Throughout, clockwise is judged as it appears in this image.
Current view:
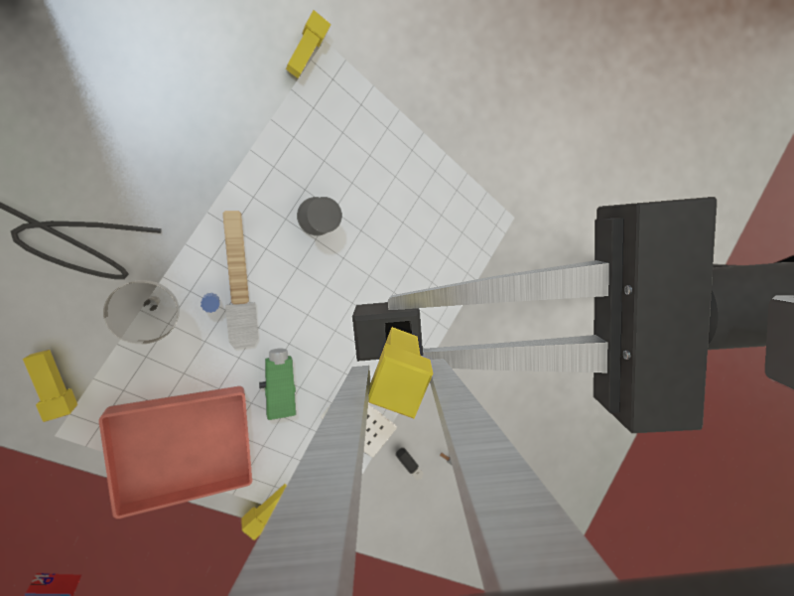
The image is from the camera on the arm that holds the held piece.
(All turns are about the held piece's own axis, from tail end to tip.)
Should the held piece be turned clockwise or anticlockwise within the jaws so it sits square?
Anticlockwise
